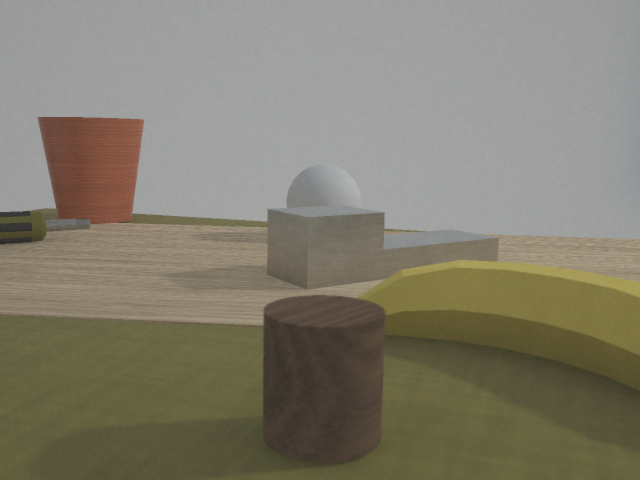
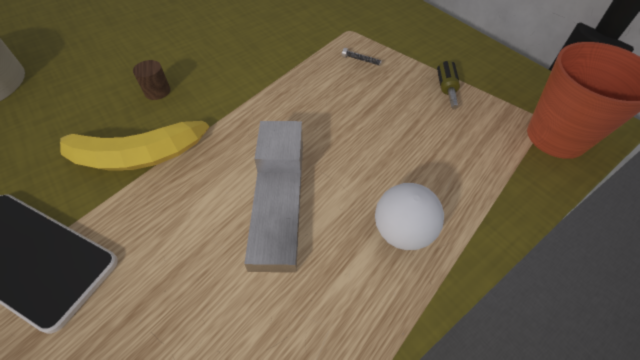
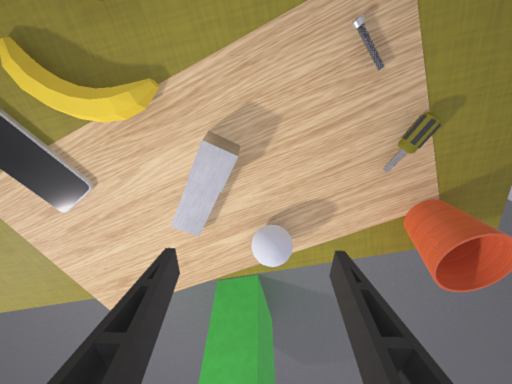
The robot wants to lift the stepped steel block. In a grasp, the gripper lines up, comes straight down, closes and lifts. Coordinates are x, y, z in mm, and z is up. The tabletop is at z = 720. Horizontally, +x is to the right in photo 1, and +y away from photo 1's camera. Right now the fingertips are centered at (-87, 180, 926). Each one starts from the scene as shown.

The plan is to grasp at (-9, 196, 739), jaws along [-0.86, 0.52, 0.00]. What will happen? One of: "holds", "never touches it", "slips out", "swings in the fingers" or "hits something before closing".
slips out

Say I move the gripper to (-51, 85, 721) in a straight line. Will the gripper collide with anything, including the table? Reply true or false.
true

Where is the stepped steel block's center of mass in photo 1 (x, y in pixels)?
(371, 247)

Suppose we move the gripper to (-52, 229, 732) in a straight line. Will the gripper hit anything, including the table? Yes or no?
Yes
